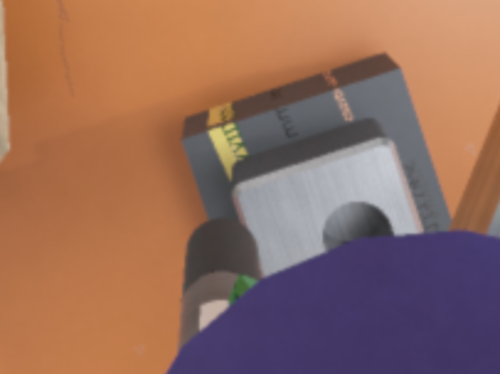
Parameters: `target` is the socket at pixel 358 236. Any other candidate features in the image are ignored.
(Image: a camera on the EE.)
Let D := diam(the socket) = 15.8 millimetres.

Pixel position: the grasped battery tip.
[222, 252]
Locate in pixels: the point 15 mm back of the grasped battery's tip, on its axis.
[222, 292]
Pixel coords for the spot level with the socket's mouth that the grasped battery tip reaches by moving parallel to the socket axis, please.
[221, 208]
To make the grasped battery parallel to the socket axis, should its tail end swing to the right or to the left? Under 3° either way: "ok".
ok
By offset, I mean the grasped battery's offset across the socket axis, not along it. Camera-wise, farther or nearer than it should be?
Nearer
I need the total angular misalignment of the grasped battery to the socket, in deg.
2°
